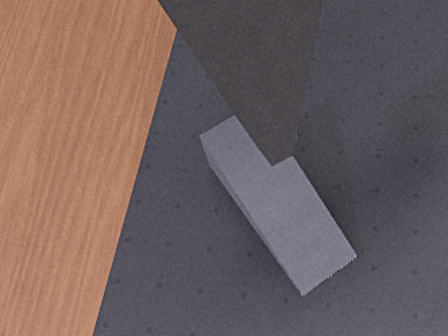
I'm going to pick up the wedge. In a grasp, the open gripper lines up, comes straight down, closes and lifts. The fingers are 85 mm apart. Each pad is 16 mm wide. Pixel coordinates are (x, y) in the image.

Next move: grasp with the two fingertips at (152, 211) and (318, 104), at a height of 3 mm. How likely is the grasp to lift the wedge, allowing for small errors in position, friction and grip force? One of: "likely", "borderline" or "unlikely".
likely
